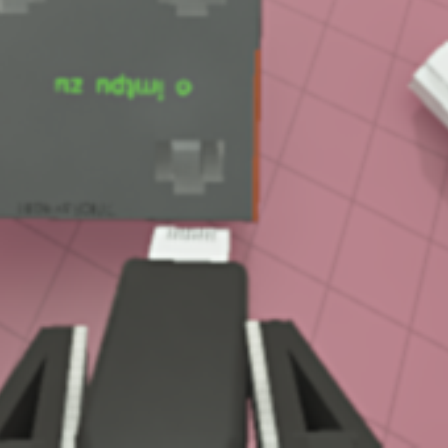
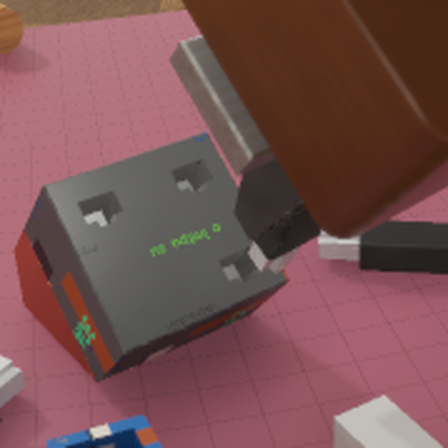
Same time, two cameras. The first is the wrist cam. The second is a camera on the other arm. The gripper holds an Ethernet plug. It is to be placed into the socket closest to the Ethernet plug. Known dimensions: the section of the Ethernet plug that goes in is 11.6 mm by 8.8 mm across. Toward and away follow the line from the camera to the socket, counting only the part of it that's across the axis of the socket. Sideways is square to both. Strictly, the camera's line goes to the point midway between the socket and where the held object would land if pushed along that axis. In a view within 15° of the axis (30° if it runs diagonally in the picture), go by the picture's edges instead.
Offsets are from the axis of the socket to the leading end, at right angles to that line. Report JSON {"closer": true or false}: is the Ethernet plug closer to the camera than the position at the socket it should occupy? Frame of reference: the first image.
{"closer": false}

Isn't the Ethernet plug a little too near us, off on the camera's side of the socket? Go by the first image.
No

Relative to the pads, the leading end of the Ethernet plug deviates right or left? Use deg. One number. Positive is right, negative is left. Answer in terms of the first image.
+6

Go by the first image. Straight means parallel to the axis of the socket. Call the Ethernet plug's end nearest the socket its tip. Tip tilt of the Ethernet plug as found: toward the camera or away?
As found, the tip is tilted 7° away from the camera.

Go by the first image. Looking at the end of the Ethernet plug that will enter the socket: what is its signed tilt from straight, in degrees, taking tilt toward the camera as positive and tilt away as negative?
-7°

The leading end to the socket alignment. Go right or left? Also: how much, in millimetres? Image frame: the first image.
right, 1 mm

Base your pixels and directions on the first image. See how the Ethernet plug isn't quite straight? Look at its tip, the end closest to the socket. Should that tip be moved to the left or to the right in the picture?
Left

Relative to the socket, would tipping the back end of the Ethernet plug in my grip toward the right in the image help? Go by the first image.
Yes
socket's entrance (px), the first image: (189, 160)
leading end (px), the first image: (192, 250)
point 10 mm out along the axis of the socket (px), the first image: (191, 192)
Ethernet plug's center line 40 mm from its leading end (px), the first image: (168, 421)
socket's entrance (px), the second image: (240, 263)
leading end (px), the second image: (270, 254)
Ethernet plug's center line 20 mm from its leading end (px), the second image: (288, 222)
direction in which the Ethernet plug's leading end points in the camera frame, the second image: [-0.17, 0.64, 0.75]
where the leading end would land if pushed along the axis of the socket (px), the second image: (247, 276)
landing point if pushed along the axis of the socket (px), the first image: (188, 186)

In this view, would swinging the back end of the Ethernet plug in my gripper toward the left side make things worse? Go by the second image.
Yes

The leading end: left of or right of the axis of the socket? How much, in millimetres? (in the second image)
right, 4 mm
